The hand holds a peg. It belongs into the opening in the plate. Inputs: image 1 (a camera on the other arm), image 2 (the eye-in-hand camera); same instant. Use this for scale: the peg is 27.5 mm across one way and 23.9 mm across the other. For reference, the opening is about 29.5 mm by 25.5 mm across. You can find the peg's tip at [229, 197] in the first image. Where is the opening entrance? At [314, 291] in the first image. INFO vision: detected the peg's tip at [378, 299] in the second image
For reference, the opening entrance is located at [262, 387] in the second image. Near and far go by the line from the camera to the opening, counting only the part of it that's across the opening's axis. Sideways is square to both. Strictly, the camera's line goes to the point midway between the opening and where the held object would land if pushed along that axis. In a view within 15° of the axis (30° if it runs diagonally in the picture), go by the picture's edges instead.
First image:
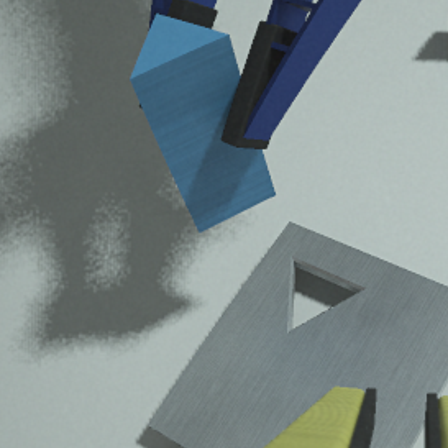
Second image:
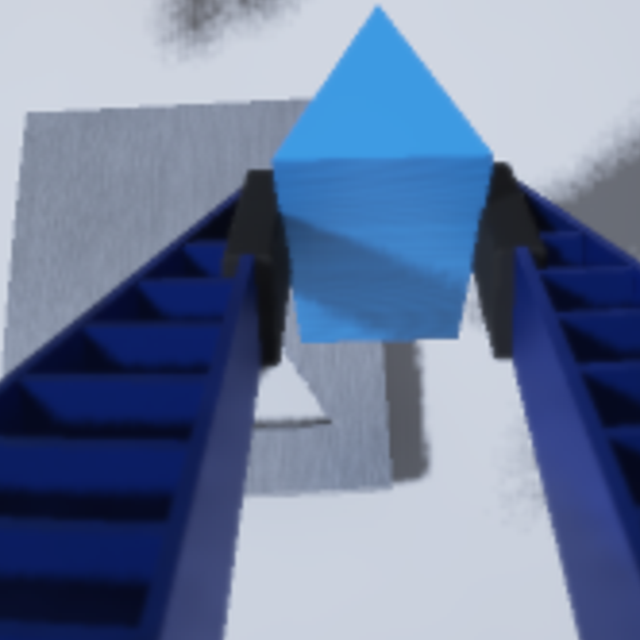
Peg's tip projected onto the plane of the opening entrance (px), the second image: [377, 375]
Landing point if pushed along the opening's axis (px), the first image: [258, 270]
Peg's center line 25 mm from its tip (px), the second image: [379, 239]
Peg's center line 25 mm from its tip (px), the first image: [209, 145]
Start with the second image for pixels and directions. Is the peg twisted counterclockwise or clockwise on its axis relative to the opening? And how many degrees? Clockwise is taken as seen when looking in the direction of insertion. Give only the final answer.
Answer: 2° clockwise
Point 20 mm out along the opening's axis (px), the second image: [253, 356]
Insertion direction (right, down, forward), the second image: [0.00, 0.53, 0.85]
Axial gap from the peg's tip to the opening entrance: 43 mm
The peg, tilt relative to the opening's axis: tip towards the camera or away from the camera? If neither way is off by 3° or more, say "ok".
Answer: ok
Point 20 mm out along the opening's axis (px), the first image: [305, 261]
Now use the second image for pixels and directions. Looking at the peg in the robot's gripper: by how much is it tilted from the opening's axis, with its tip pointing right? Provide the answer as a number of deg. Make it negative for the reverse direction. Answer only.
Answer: 0
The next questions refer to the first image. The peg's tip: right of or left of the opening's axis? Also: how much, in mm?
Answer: 17 mm left
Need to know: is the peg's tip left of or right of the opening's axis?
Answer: Left
